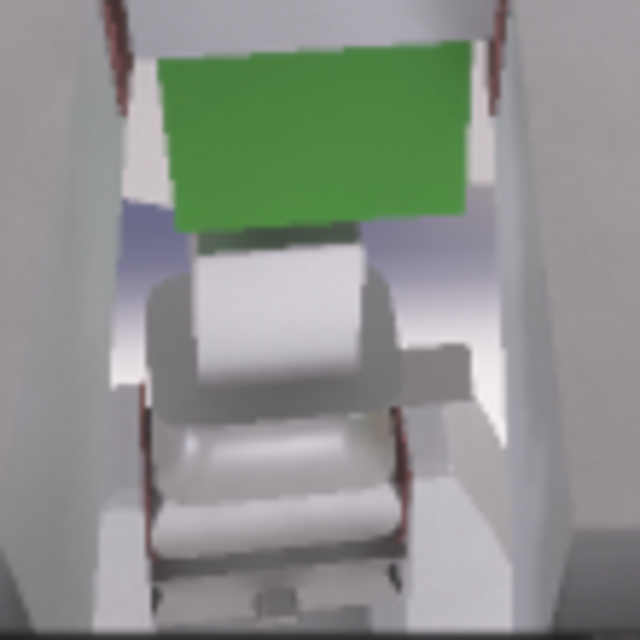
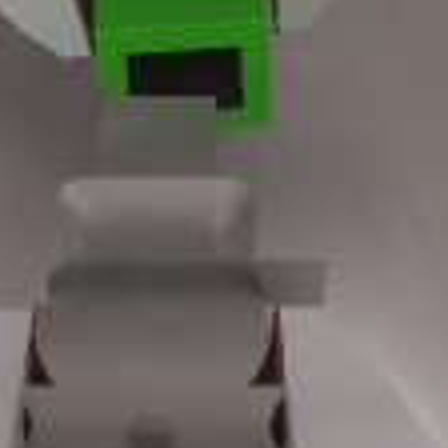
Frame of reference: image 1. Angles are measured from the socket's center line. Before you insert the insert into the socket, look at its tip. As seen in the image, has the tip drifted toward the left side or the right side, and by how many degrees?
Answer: The right side, 3 degrees

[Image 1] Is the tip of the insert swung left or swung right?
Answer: It's swung right.

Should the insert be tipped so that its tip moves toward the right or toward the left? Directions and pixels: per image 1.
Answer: Its tip should move toward the left.

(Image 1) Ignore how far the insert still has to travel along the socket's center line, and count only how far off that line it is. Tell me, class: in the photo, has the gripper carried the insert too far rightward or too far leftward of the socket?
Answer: It has carried it too far leftward.

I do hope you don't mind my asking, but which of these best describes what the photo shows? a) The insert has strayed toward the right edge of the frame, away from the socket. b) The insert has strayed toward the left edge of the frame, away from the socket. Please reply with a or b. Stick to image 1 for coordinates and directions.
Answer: b
